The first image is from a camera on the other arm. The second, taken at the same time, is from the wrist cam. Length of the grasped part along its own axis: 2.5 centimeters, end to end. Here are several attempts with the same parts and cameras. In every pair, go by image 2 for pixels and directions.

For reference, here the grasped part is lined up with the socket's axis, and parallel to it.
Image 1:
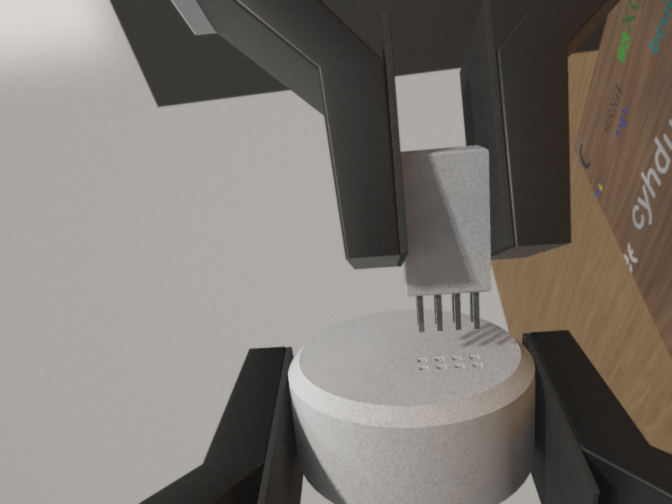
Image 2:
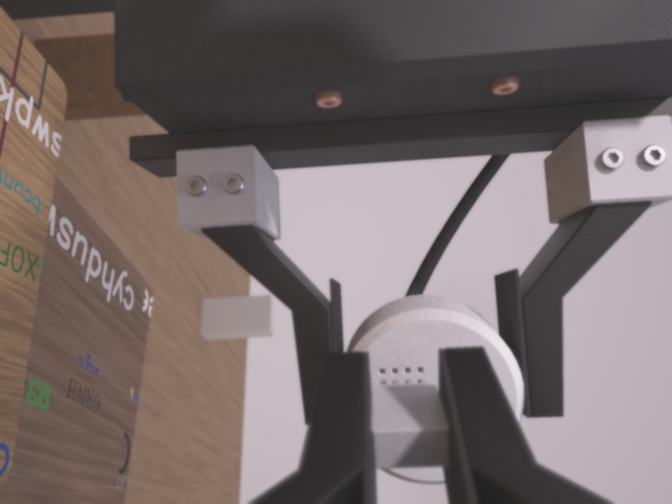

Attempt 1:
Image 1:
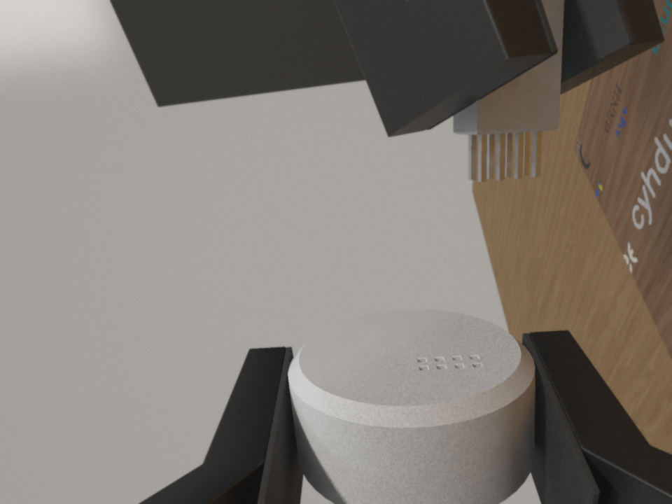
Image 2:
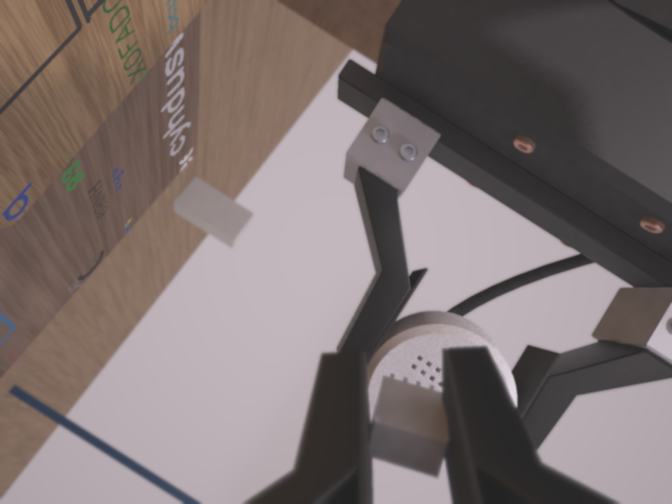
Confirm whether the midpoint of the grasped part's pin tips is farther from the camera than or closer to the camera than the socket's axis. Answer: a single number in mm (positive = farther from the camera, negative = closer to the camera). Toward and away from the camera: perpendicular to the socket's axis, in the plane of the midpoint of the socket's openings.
-6.5
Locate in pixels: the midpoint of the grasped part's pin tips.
[410, 387]
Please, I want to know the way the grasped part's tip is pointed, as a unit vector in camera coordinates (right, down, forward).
[0.16, -0.12, 0.98]
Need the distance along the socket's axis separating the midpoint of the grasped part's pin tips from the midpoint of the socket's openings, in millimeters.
26.4

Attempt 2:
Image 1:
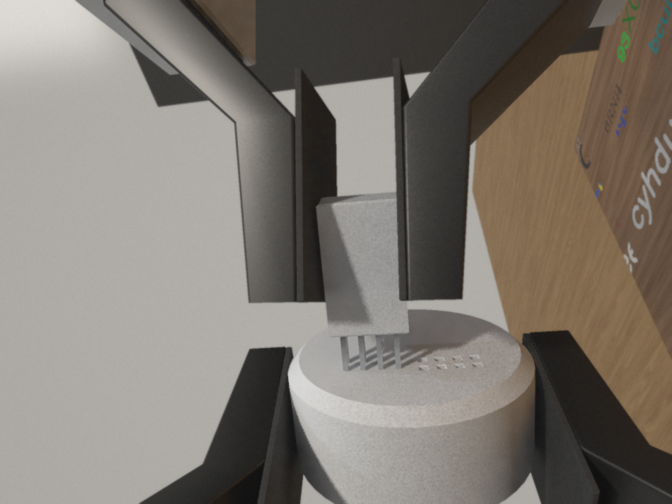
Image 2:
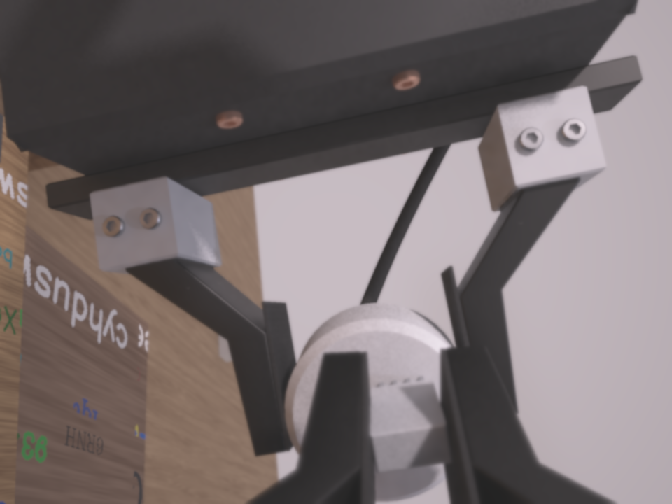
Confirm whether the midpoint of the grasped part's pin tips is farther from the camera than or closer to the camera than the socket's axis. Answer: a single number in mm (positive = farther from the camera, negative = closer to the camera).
-1.8
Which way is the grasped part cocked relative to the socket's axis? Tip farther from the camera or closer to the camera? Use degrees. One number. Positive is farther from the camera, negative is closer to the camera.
0
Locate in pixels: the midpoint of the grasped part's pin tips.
[402, 387]
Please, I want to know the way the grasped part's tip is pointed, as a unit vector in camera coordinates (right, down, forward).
[0.07, -0.12, 0.99]
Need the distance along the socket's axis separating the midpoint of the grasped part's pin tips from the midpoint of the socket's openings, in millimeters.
0.1

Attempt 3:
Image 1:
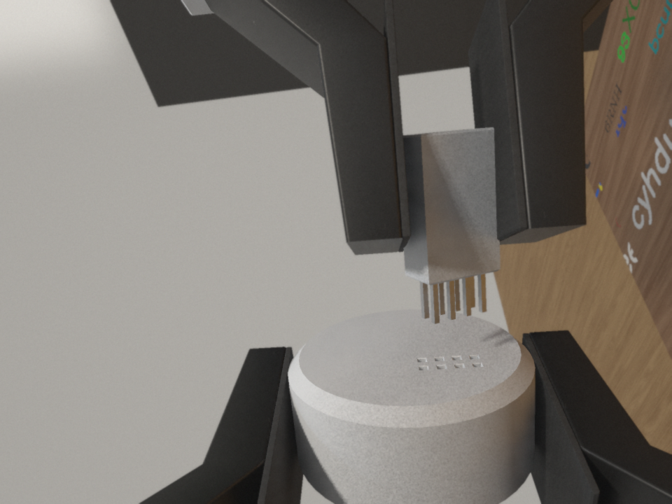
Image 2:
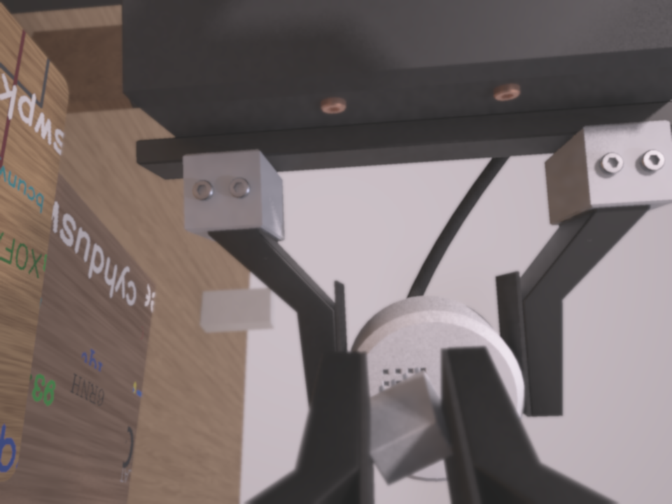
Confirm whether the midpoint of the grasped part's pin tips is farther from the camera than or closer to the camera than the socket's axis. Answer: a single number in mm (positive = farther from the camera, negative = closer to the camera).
-1.8
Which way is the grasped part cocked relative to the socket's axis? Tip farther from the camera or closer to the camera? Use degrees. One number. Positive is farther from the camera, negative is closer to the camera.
-3
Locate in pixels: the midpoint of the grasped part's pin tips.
[402, 383]
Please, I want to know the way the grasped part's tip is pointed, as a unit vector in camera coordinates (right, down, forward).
[0.06, -0.18, 0.98]
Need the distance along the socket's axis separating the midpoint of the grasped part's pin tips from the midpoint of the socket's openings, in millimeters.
8.1

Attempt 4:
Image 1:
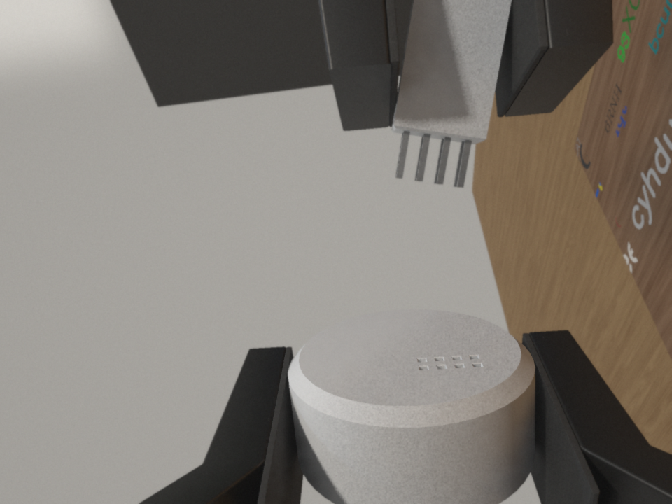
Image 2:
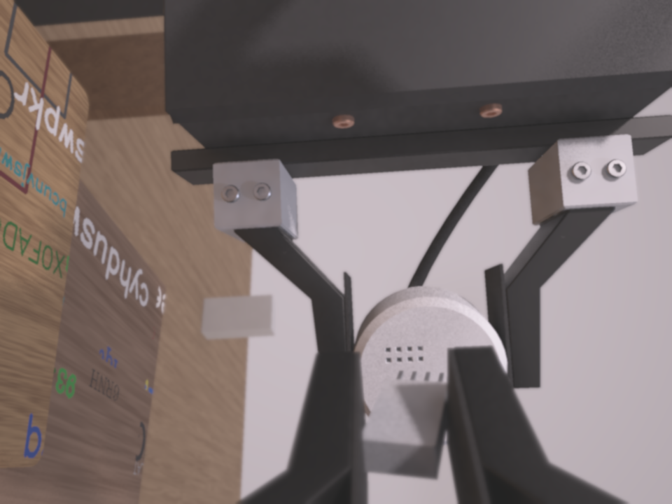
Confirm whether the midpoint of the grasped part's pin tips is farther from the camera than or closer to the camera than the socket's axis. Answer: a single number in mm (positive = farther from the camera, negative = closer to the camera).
-3.1
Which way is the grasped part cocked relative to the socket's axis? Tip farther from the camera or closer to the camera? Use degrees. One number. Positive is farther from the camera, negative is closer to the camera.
-6
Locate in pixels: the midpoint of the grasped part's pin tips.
[422, 379]
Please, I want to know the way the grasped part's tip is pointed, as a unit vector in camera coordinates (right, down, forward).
[0.29, -0.26, 0.92]
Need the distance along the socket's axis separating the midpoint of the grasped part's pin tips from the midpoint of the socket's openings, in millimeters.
26.8
